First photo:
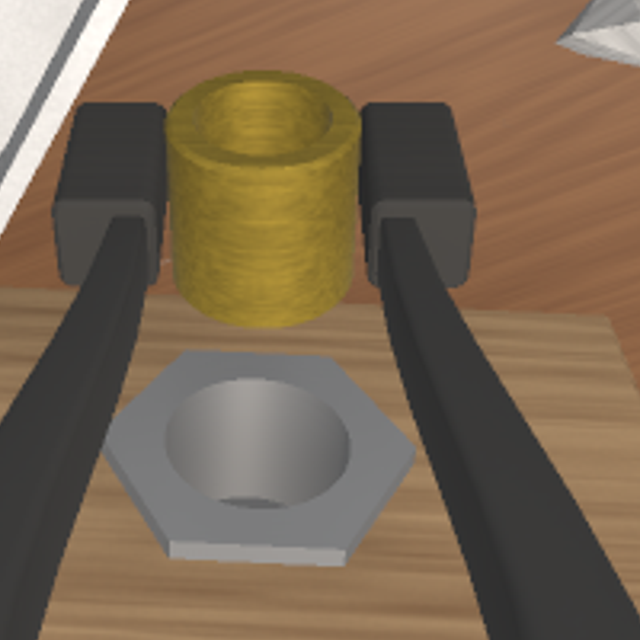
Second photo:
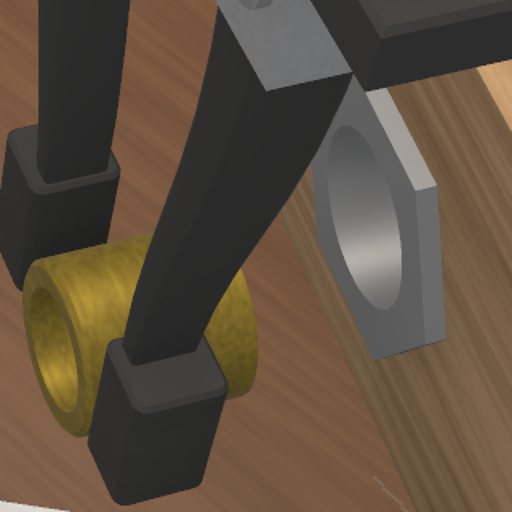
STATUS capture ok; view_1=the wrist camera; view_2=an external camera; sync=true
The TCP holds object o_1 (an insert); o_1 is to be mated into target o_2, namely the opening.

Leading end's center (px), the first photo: (262, 267)
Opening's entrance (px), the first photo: (257, 439)
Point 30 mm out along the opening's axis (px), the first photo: (275, 198)
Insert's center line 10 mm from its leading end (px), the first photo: (262, 191)
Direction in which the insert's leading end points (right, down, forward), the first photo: [0.02, 0.83, 0.56]
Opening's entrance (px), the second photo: (363, 218)
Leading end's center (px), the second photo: (218, 309)
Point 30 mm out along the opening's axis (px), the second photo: (91, 283)
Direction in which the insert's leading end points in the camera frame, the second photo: [0.94, -0.23, 0.24]
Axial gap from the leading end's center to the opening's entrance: 15.3 mm
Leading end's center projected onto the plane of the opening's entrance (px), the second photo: (352, 276)
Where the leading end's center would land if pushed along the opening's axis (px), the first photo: (255, 378)

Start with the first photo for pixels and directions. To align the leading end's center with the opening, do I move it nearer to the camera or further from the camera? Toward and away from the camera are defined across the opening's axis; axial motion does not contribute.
Nearer

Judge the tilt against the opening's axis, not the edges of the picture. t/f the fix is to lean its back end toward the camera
false

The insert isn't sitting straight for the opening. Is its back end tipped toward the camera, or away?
Toward

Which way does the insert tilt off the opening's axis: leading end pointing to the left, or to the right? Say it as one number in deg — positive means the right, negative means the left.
3

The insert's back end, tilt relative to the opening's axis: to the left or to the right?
Left

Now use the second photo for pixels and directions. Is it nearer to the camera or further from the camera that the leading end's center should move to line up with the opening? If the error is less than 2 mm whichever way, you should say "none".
Nearer

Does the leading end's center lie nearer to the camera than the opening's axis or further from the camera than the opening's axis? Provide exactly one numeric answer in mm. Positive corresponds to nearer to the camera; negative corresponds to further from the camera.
-8.1
